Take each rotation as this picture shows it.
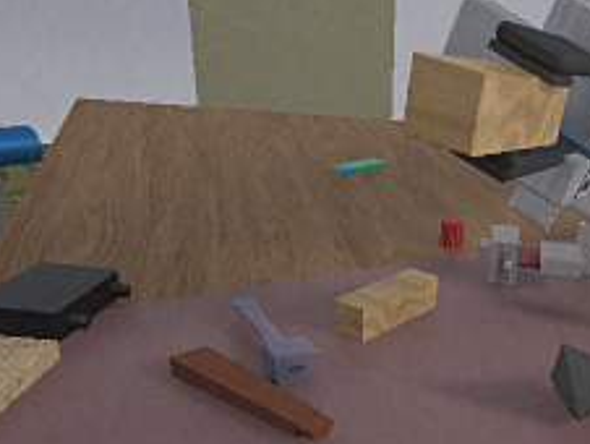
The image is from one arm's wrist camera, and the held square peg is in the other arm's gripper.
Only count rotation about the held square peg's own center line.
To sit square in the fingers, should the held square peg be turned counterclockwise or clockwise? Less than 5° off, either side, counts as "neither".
Clockwise
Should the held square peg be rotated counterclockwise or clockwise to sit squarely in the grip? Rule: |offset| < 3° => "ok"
Clockwise
